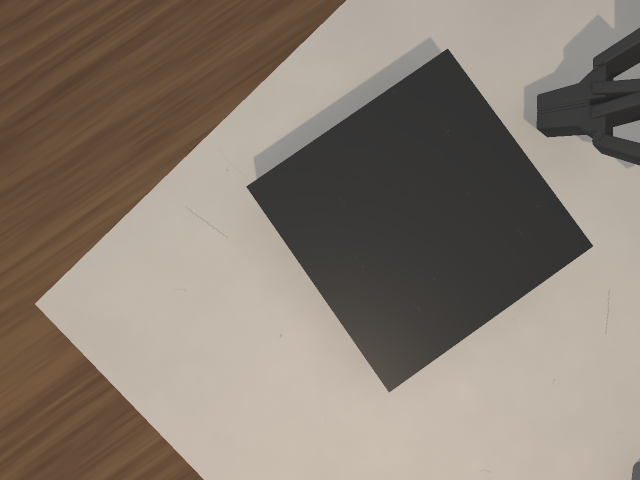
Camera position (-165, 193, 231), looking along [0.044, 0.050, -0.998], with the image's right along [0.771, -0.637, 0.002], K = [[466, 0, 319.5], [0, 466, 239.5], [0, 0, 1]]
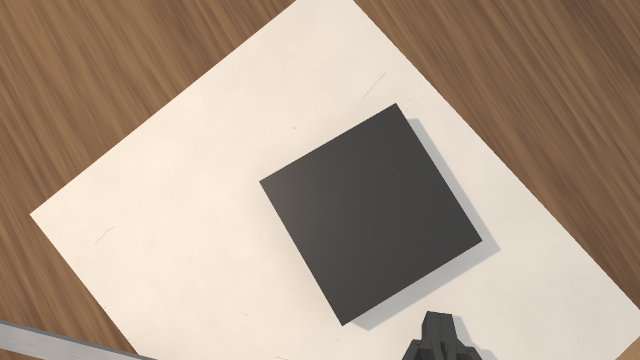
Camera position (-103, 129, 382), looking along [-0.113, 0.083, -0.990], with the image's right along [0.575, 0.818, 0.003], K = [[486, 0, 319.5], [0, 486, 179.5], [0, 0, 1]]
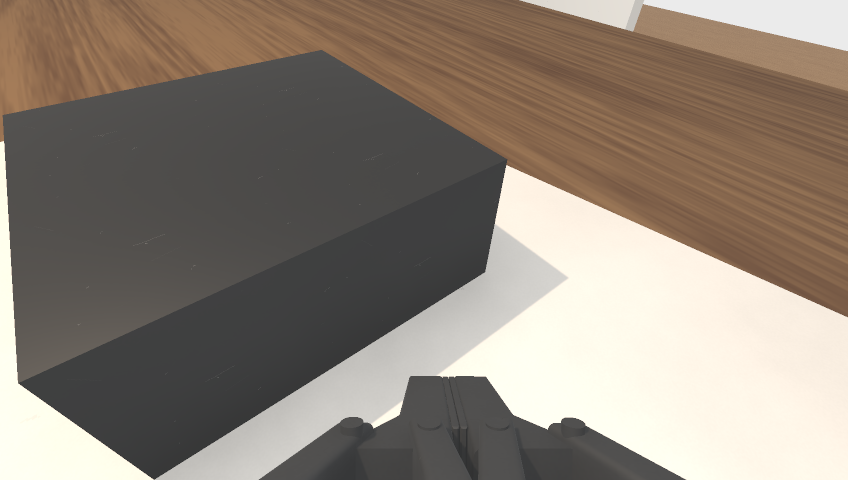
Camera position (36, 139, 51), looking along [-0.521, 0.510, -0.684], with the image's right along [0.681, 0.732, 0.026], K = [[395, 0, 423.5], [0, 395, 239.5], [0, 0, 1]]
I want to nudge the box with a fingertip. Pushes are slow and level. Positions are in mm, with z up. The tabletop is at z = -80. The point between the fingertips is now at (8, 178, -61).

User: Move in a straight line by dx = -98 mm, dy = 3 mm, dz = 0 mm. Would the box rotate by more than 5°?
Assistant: No.

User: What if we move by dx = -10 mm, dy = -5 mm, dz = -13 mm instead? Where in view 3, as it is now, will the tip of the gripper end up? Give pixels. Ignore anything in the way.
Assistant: (409, 420)

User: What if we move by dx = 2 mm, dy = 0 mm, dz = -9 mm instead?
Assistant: (450, 433)

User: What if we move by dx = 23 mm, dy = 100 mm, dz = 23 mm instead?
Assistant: (707, 237)
